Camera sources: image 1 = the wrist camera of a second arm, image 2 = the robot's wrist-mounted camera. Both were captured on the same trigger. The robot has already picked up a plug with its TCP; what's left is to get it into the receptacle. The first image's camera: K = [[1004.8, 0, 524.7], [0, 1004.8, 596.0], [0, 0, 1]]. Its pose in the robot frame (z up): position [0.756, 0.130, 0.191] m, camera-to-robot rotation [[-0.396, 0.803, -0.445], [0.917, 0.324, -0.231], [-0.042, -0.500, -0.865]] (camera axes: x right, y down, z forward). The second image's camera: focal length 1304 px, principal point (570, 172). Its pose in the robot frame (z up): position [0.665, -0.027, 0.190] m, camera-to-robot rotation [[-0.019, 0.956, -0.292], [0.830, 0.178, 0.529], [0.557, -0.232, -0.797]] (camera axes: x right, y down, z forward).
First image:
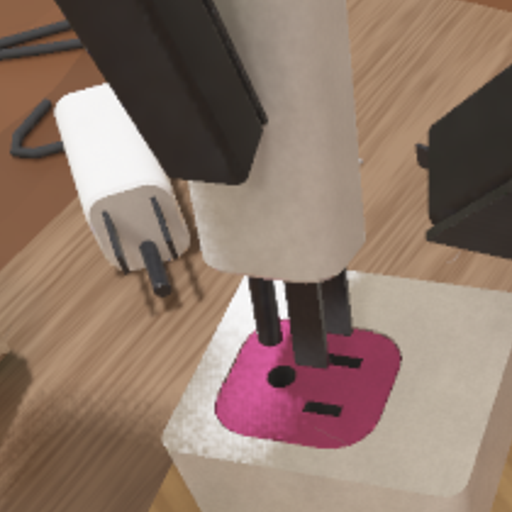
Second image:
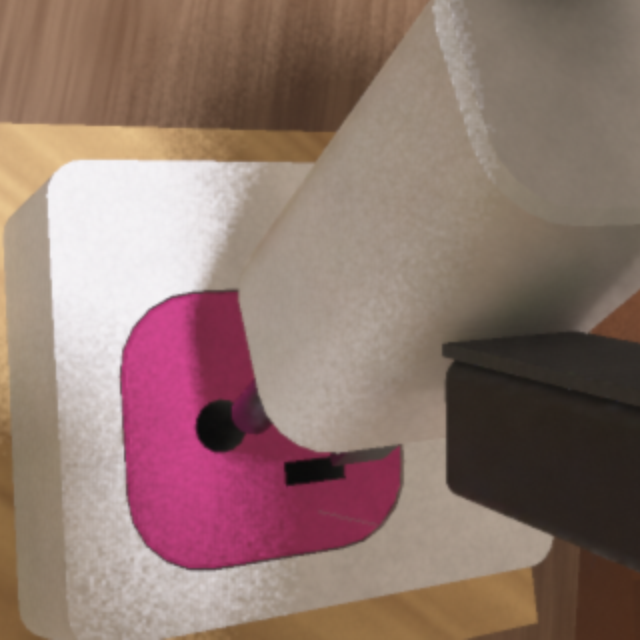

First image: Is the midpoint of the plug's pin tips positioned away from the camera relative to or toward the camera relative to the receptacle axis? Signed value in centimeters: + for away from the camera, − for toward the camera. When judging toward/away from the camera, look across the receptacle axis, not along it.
0.03

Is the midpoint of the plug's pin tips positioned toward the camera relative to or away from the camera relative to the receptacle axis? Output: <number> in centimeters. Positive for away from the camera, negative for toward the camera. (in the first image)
0.03

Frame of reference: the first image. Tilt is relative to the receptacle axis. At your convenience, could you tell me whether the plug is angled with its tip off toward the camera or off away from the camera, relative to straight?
Toward

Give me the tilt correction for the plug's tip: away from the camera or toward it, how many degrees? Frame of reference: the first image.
Away from the camera, 14.3°

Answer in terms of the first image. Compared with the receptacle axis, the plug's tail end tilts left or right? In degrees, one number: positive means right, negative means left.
9.3
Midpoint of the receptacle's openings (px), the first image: (309, 380)
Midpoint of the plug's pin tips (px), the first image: (299, 346)
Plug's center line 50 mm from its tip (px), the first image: (260, 61)
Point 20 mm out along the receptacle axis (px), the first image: (284, 305)
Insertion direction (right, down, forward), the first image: [0.04, 0.50, 0.87]
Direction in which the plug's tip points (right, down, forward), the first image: [-0.03, 0.73, 0.69]
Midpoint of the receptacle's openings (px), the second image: (269, 420)
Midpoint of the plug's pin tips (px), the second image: (301, 409)
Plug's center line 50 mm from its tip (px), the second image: (507, 188)
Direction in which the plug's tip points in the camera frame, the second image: [-0.50, 0.51, 0.70]
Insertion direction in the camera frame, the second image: [-0.56, 0.23, 0.80]
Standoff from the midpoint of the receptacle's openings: 0.92 cm
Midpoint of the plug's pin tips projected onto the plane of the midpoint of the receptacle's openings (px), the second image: (270, 416)
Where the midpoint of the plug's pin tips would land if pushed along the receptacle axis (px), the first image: (310, 379)
